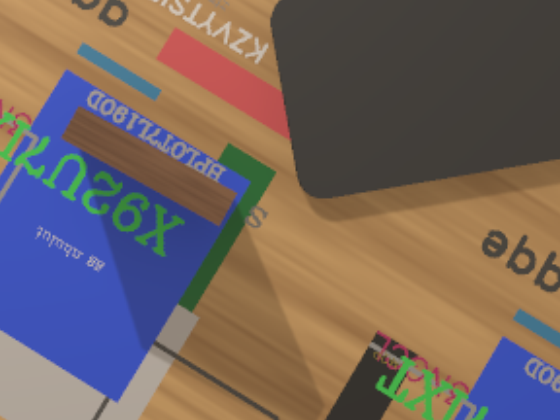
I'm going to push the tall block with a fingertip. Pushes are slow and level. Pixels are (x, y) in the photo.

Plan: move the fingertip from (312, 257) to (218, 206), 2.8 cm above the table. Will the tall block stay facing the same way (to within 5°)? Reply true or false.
true
